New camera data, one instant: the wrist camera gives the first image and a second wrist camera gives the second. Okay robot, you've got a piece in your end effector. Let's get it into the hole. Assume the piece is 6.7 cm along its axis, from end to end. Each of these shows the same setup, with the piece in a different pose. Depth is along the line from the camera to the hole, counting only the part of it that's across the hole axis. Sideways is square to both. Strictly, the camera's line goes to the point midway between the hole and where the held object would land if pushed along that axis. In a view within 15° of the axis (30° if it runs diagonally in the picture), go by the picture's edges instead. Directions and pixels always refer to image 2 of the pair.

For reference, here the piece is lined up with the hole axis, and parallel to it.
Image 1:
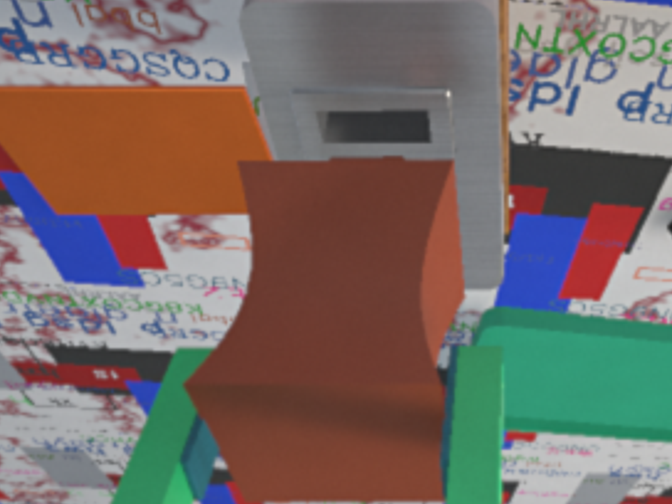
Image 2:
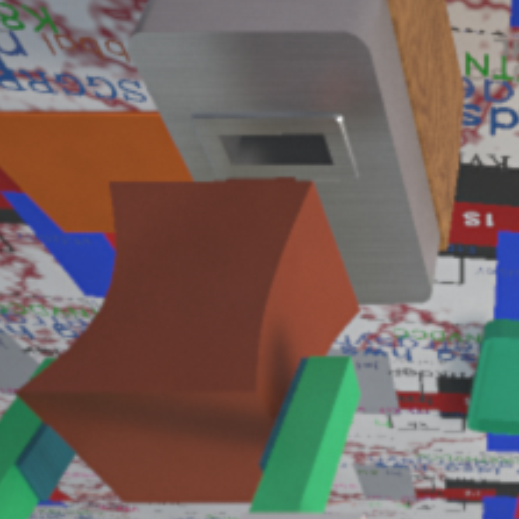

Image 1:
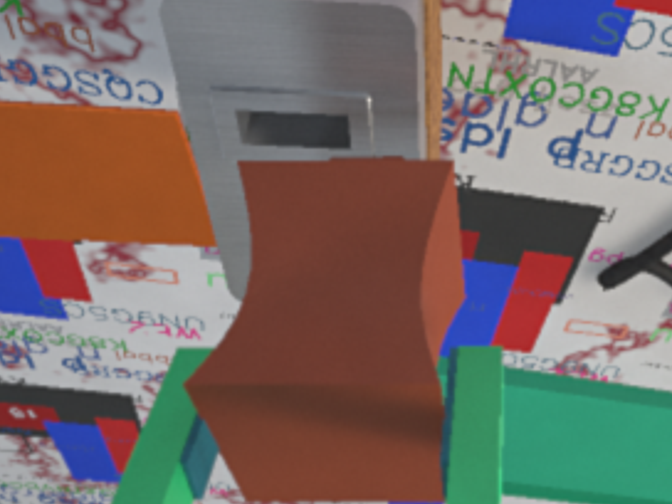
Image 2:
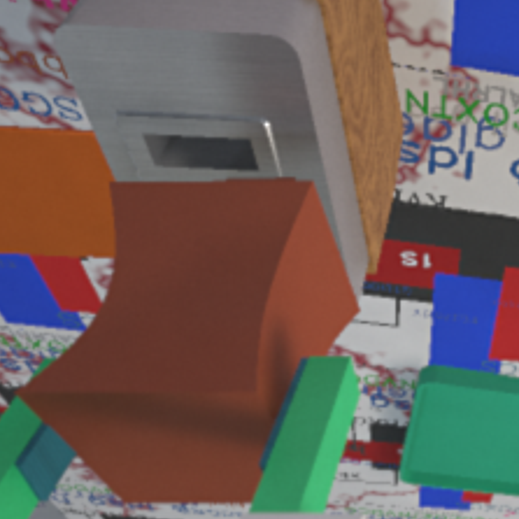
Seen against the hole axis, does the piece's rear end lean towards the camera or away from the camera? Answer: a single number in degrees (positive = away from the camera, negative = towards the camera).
5
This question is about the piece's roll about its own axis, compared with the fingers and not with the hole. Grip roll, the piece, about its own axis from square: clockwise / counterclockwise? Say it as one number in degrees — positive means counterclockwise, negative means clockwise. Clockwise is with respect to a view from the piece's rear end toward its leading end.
0
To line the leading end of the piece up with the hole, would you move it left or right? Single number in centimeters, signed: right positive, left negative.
-1.41
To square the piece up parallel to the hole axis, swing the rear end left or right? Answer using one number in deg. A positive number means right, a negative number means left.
-3
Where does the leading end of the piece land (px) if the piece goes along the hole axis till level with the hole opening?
(278, 153)

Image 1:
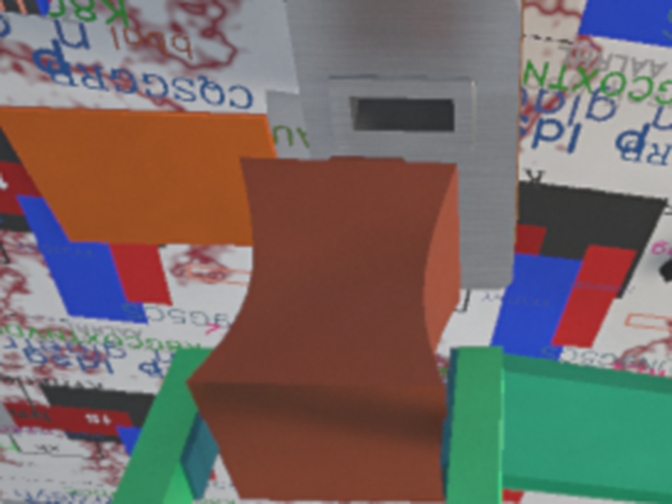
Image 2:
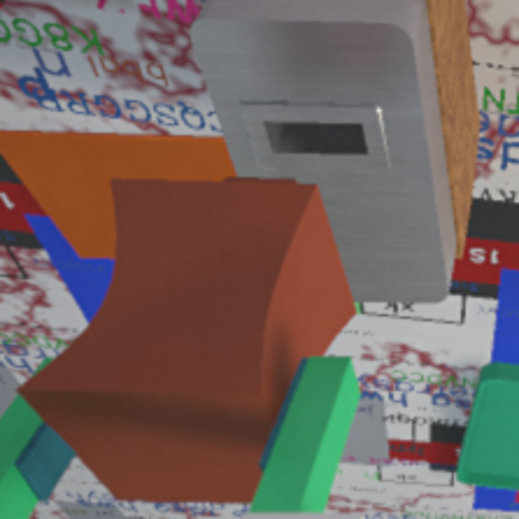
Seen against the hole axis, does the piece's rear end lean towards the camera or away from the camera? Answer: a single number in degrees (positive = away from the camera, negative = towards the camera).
6
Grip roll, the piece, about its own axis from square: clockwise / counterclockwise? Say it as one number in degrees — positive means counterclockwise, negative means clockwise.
-2
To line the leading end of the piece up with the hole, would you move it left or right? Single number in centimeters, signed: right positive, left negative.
0.64
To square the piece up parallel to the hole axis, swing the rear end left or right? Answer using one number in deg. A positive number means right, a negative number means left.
-3
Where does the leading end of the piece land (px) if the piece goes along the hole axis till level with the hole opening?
(293, 118)

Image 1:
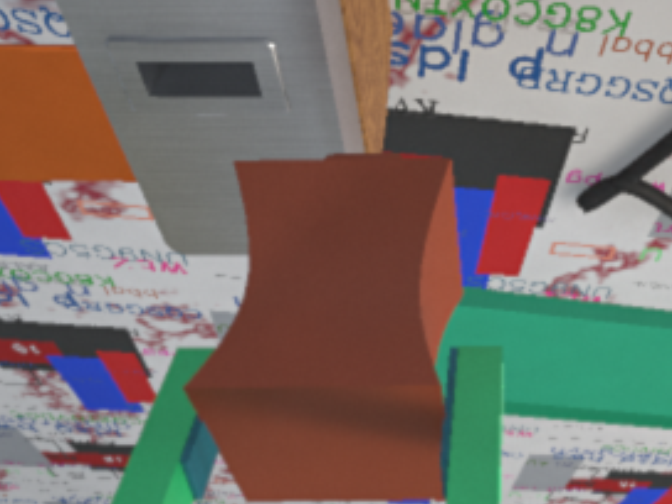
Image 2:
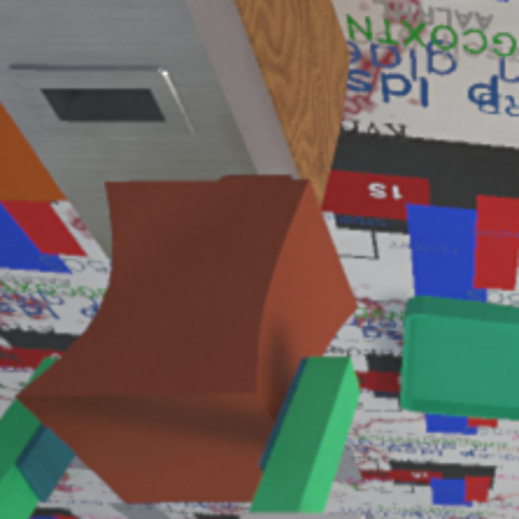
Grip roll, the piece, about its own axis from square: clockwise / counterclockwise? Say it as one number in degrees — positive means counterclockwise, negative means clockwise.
0
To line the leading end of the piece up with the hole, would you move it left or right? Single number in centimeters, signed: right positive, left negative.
-3.25
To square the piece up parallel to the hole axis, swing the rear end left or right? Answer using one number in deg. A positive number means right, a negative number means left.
-1
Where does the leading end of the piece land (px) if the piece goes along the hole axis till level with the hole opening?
(274, 141)

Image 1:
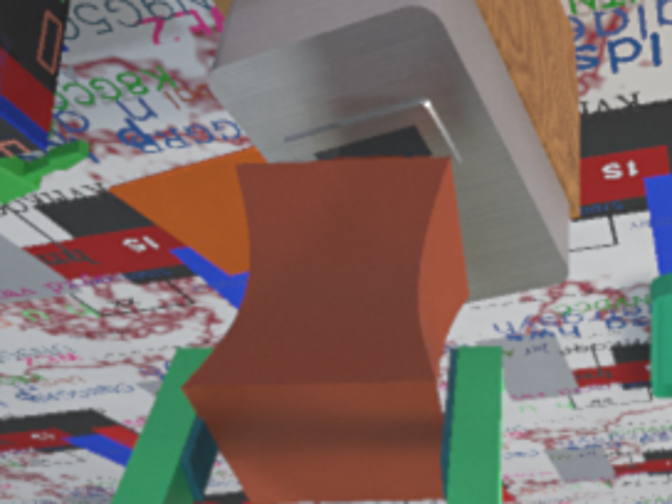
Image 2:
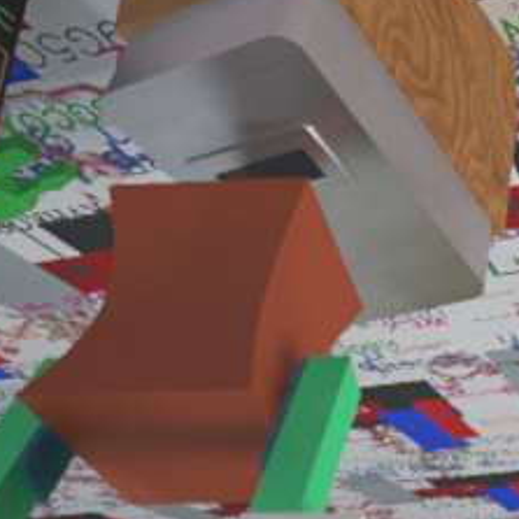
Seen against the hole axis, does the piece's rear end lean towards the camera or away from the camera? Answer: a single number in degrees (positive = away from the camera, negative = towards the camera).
-3
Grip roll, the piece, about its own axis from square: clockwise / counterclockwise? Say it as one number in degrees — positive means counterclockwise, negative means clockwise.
2
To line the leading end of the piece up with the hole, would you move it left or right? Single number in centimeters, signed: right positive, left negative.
0.01
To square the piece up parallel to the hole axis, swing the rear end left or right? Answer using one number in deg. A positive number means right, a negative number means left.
0
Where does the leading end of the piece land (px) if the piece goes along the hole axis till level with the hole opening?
(269, 175)
